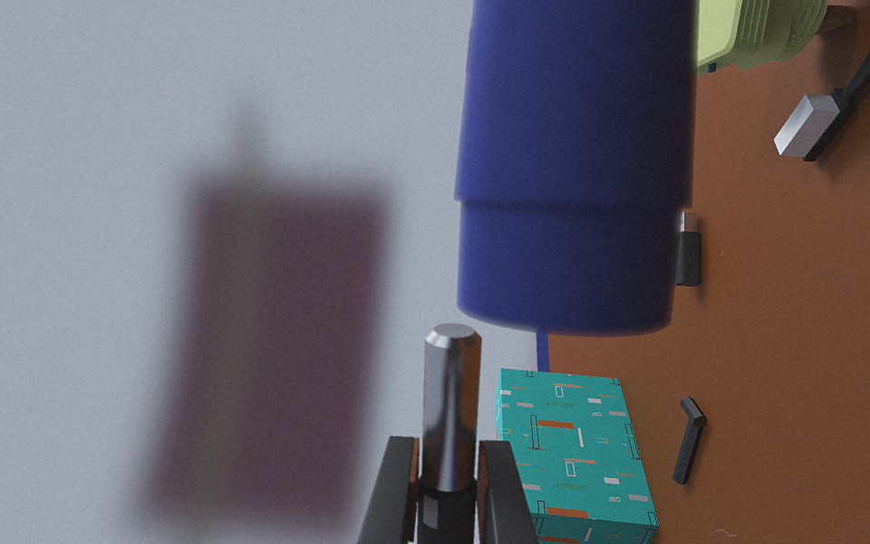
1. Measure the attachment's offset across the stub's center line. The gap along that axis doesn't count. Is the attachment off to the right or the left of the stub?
It's off to the right.
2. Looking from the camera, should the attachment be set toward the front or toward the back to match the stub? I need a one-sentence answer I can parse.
It should be set toward the back.
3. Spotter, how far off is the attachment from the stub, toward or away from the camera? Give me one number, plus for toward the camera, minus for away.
+74 mm
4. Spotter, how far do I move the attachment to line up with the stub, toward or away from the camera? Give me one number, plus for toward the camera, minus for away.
-74 mm
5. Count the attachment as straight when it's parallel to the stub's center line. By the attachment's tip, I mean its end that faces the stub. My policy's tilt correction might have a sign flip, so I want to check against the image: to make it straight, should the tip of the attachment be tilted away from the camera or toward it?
The tip should be tilted away from the camera.
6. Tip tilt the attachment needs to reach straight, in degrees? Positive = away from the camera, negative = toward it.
+7.0°
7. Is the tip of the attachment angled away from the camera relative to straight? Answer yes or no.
no
